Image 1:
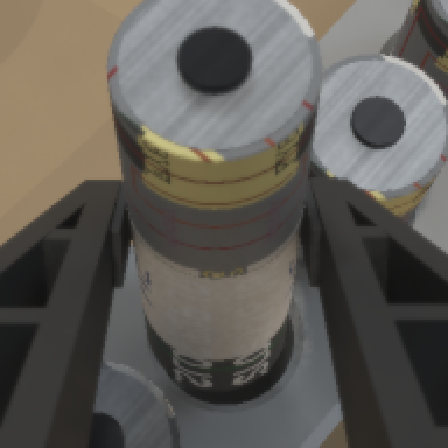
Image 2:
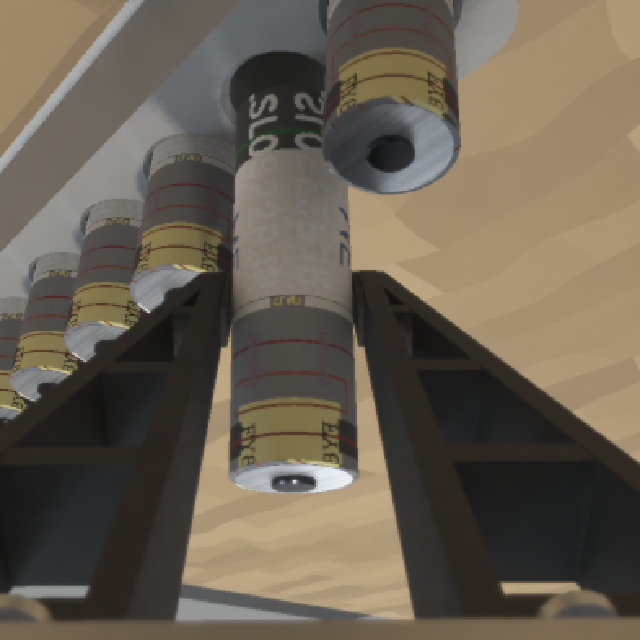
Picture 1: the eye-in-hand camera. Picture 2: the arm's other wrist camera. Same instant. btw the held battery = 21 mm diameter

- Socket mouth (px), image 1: [225, 334]
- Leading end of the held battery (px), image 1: [216, 325]
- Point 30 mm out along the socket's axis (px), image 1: [240, 281]
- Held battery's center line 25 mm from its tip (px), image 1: [216, 257]
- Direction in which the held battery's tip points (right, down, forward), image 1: [0.01, 0.36, 0.93]
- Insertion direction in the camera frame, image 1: [-0.05, 0.24, 0.97]
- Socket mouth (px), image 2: [283, 101]
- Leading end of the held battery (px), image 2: [290, 120]
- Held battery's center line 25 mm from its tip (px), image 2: [291, 235]
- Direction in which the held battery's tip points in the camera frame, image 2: [-0.01, -0.93, 0.36]
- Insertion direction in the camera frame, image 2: [0.05, -0.88, 0.48]
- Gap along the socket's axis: 0.005 m
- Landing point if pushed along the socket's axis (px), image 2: [292, 102]
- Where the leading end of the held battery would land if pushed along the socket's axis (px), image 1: [214, 333]
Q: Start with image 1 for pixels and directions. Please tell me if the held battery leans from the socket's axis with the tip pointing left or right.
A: Right
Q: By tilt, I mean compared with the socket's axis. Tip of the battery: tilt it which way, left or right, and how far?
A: 3° to the left
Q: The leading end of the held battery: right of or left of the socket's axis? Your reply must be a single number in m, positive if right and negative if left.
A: -0.002
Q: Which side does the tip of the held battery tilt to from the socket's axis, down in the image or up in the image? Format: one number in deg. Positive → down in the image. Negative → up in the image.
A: 7
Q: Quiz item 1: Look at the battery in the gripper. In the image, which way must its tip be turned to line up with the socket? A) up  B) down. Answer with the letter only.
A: A
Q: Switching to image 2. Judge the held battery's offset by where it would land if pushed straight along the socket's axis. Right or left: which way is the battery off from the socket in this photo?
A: It's off to the right.
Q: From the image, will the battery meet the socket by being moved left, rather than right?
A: Yes
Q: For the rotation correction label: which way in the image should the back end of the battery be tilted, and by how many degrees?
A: Left, 4°
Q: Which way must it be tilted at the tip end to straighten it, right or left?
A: right
